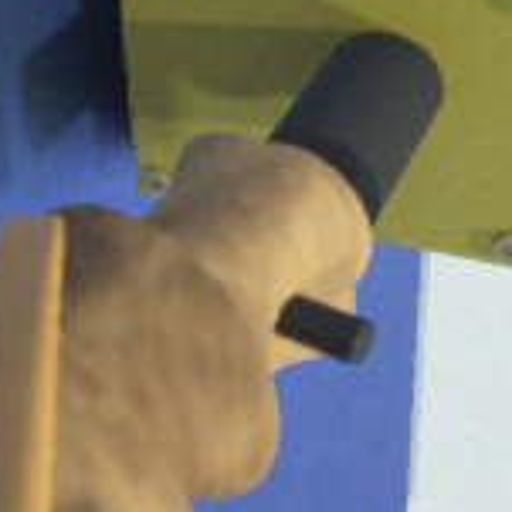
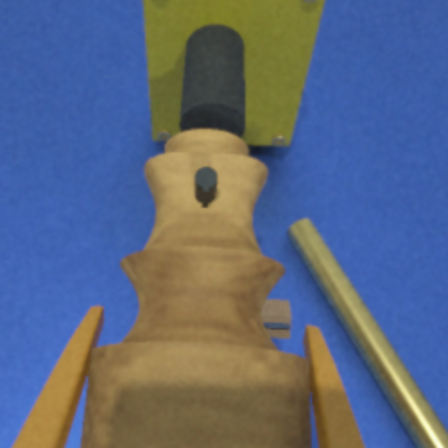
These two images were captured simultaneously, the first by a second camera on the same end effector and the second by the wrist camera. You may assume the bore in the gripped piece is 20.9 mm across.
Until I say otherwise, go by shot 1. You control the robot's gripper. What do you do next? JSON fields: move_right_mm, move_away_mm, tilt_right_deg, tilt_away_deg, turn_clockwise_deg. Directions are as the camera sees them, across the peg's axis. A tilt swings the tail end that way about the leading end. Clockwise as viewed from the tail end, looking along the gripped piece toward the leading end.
{"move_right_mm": 0.1, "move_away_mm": 1.8, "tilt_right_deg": 10, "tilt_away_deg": -6, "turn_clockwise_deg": 0}
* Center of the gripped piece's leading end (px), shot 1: [294, 217]
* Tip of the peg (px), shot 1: [312, 190]
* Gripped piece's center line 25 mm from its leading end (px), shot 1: [193, 306]
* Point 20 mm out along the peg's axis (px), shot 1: [265, 262]
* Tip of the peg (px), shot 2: [212, 126]
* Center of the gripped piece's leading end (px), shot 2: [206, 149]
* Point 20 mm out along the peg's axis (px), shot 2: [210, 177]
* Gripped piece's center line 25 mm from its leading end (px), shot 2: [203, 228]
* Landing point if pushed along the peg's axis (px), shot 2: [207, 124]
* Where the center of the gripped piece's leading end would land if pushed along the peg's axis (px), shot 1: [317, 182]
